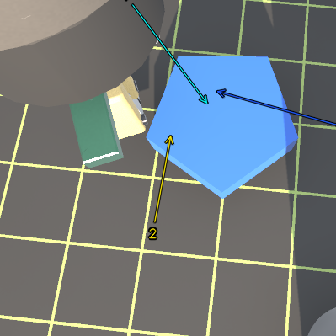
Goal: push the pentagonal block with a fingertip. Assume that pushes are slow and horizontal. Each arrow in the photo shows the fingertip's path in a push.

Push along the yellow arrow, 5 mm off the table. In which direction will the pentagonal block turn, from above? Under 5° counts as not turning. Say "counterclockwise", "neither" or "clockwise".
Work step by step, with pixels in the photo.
The push goes from [154, 222] to [170, 136].
In the photo, it goes mostly up.
The center of mass is at [222, 121].
The push's line passes left of the center of mass.
Pushing up, left of the center of mass, turns it clockwise.
Answer: clockwise
